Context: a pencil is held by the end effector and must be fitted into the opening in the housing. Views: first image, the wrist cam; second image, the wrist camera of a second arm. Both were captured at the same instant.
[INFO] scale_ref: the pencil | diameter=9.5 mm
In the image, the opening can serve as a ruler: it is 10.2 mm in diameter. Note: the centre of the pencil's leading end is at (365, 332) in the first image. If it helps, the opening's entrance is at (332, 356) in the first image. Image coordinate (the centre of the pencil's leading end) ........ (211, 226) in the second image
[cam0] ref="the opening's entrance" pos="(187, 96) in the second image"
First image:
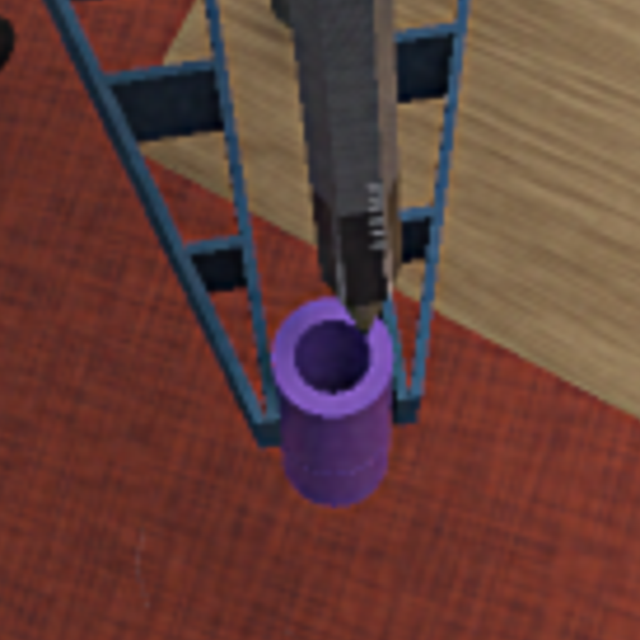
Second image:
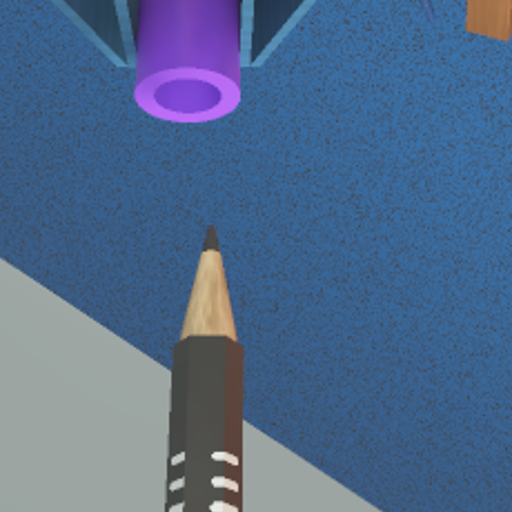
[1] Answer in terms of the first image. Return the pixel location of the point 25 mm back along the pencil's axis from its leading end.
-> (359, 245)
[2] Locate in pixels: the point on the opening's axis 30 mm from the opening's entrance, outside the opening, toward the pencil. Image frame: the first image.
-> (330, 273)
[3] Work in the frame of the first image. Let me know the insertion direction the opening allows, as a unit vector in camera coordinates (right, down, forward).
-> [-0.02, 0.46, 0.89]
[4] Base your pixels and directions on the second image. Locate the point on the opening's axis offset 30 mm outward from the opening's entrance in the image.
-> (184, 287)
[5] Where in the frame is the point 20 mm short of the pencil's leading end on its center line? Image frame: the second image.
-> (207, 362)
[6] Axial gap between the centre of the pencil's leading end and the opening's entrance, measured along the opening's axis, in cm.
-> 1.94 cm
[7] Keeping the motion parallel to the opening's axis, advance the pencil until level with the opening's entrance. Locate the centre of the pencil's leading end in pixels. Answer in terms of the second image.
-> (211, 110)
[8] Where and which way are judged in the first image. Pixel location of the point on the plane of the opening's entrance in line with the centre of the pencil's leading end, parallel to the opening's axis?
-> (364, 382)
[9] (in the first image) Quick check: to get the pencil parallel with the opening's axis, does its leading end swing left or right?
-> left
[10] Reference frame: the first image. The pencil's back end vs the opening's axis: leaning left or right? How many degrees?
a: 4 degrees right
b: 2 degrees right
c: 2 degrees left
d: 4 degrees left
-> c
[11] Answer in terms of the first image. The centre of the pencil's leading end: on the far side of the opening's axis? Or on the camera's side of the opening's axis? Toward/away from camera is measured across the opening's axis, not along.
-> camera's side
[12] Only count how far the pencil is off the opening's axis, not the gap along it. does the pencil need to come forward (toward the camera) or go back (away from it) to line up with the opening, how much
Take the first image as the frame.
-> back, 3.6 mm
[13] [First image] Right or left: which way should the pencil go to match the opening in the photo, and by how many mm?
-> Left, 4.2 mm
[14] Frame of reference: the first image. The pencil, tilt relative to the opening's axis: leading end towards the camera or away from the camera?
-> towards
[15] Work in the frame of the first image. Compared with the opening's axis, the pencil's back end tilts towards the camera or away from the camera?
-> away
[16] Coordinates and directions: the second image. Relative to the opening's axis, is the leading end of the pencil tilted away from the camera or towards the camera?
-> away
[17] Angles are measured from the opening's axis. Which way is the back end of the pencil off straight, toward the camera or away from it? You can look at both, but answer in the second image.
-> Toward the camera, by 3°.
